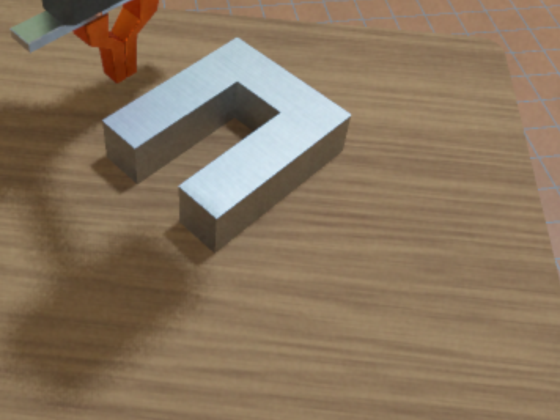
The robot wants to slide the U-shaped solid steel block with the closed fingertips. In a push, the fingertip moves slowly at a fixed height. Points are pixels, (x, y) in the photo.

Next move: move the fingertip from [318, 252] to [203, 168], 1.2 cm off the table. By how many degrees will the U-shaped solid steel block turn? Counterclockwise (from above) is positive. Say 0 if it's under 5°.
-21
